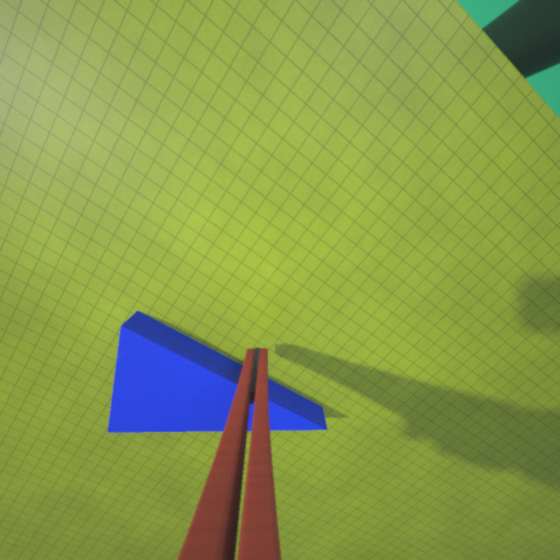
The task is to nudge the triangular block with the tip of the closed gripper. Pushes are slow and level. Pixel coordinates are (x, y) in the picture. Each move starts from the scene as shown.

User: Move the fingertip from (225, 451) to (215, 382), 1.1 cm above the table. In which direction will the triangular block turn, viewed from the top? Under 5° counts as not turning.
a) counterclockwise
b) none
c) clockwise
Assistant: a

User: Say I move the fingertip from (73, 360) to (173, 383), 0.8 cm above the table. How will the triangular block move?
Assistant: It slides along with almost no turn.

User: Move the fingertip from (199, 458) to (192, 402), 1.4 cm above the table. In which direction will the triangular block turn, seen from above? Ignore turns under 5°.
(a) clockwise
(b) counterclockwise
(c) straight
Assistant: c

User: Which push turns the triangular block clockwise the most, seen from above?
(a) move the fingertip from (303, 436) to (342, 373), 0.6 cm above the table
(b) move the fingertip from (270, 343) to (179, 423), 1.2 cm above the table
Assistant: (b)

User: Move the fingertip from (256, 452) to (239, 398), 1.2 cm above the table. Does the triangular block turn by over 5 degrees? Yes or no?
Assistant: Yes

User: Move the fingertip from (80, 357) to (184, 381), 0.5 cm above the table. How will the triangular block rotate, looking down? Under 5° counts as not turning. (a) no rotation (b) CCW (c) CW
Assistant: a

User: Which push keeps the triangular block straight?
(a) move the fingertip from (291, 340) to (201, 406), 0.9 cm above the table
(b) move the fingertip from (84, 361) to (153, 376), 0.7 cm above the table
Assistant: (b)

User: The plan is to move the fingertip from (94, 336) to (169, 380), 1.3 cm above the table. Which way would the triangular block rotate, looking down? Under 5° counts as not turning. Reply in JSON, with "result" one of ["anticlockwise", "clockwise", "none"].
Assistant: {"result": "none"}

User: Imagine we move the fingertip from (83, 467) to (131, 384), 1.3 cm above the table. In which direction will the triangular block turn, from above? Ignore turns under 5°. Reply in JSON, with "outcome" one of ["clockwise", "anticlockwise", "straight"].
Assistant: {"outcome": "clockwise"}

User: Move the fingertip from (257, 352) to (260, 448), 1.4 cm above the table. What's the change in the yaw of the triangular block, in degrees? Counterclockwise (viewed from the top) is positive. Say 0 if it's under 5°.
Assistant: -33

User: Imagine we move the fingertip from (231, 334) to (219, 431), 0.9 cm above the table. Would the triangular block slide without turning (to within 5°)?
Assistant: No.

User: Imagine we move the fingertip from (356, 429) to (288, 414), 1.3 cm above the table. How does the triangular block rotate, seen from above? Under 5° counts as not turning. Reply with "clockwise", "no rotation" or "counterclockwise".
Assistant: no rotation

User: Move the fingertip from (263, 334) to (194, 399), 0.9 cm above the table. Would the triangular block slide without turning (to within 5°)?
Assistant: No
